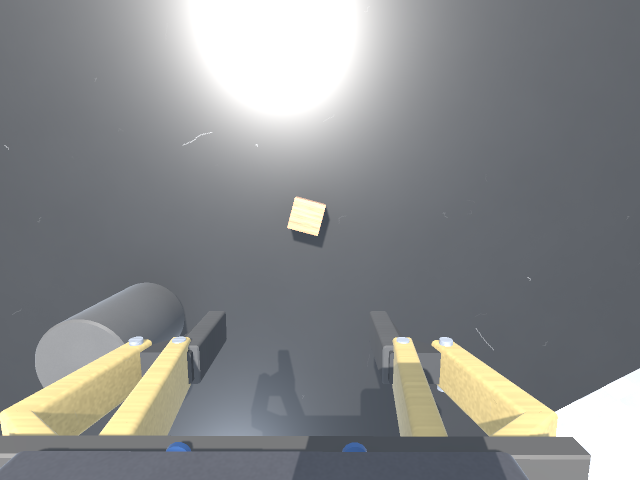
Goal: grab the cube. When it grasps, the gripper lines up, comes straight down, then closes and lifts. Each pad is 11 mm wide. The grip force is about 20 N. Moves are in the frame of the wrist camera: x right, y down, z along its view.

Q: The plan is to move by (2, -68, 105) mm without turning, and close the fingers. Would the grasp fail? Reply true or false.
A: false

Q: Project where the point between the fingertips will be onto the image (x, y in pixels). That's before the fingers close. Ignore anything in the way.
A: (309, 201)

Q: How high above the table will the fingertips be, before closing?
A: 14 mm

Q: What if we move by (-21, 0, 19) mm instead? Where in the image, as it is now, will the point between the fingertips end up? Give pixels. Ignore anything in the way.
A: (258, 316)

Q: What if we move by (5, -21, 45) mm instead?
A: (310, 271)

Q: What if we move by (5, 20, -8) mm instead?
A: (308, 377)

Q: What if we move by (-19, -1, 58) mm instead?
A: (272, 301)
